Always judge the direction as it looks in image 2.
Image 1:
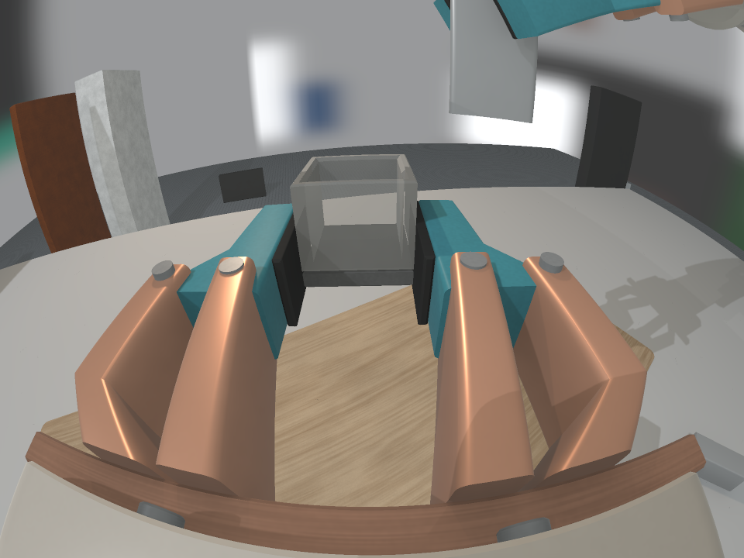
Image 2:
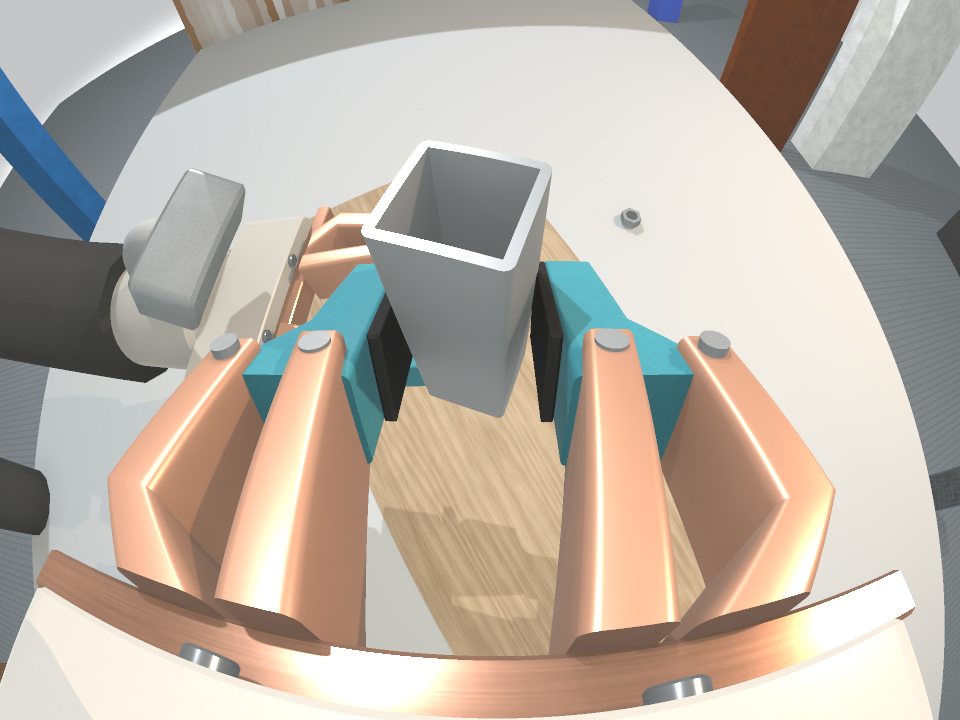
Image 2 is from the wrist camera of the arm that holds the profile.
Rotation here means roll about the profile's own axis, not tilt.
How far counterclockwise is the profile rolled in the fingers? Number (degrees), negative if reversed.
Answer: -19
